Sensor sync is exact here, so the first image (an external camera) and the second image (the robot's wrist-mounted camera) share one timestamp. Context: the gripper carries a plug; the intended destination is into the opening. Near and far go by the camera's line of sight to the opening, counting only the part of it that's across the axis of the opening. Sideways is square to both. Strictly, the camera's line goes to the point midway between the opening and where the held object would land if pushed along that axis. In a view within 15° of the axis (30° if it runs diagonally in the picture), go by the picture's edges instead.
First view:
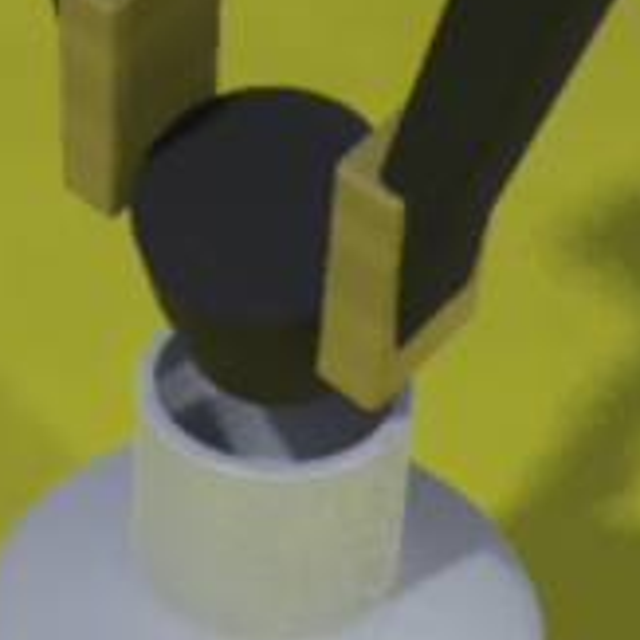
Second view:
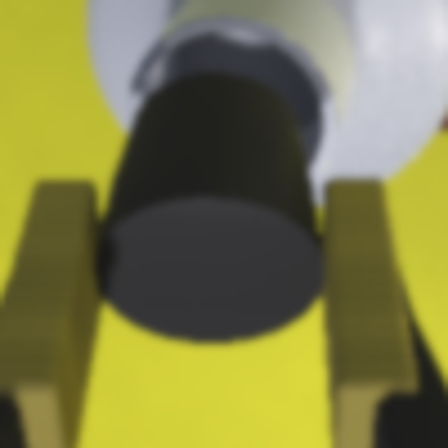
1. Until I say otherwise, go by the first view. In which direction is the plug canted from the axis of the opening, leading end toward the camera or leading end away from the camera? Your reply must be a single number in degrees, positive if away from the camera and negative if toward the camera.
22
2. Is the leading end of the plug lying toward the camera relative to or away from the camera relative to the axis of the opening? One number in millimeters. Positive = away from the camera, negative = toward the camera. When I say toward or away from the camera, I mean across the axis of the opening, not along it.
1
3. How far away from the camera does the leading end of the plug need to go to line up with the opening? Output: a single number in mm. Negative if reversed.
-1
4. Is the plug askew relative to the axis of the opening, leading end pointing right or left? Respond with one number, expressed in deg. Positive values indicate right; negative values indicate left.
5
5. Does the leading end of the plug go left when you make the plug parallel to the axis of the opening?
yes
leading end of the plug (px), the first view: (281, 313)
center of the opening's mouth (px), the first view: (275, 379)
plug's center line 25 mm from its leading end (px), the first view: (266, 204)
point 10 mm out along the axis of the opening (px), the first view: (279, 313)
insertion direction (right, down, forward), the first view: [0.00, 0.80, 0.60]
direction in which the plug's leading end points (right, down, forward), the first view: [0.14, 0.51, 0.85]
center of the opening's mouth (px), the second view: (231, 120)
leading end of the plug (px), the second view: (215, 134)
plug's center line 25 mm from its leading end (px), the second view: (209, 272)
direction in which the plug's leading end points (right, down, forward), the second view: [-0.01, -0.70, 0.72]
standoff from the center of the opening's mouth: 9 mm
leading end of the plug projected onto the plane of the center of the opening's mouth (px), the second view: (226, 111)
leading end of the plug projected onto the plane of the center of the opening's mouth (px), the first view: (278, 371)
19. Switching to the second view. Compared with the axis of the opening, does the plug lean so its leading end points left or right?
left
